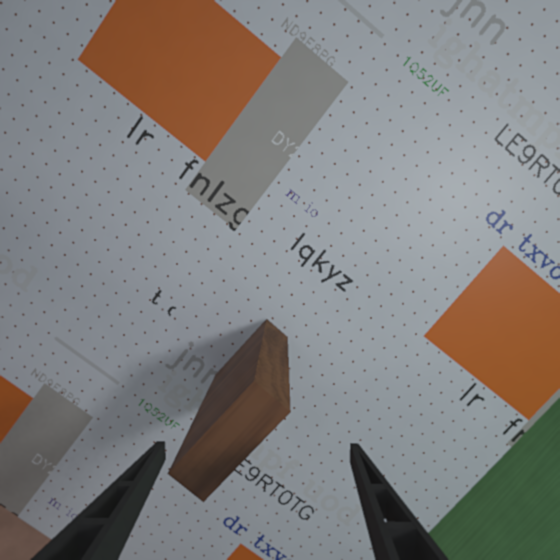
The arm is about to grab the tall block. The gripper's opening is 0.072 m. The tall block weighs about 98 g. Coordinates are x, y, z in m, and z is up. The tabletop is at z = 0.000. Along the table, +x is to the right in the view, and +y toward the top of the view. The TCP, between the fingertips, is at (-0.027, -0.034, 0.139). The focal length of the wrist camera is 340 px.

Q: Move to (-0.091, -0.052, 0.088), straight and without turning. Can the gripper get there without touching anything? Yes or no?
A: No

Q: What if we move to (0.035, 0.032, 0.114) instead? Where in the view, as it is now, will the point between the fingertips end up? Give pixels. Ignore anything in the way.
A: (403, 275)

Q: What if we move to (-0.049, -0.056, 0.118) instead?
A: (213, 465)

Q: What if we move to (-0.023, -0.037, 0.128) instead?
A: (269, 440)

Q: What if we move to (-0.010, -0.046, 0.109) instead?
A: (297, 433)
